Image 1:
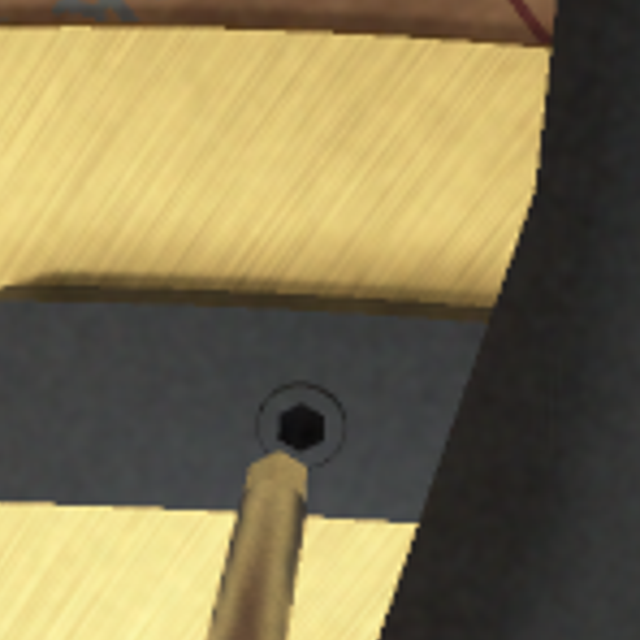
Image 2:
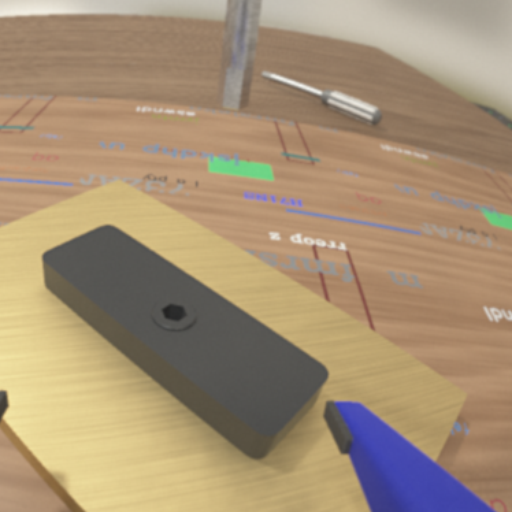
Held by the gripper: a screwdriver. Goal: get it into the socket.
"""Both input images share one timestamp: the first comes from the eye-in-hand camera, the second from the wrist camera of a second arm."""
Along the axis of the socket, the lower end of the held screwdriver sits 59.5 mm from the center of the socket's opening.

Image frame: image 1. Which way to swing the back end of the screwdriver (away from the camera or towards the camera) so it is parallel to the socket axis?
Towards
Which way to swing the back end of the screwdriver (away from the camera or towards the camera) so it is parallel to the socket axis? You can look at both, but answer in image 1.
Towards
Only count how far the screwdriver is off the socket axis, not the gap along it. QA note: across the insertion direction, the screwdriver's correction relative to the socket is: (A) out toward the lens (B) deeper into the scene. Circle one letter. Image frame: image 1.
B
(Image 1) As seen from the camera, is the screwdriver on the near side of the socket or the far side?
near
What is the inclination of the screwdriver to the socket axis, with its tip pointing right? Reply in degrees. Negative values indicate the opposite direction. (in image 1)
-1
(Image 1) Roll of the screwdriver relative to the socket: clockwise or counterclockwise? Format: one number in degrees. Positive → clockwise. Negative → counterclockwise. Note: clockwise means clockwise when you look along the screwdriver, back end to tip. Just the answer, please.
0
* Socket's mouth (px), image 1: (301, 427)
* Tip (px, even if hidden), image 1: (278, 480)
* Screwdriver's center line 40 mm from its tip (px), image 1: (249, 627)
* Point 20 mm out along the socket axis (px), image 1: (292, 468)
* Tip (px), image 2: (232, 105)
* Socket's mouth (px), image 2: (174, 312)
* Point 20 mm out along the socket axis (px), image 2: (181, 256)
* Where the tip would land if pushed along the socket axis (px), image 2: (201, 296)
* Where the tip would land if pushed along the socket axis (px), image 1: (308, 354)
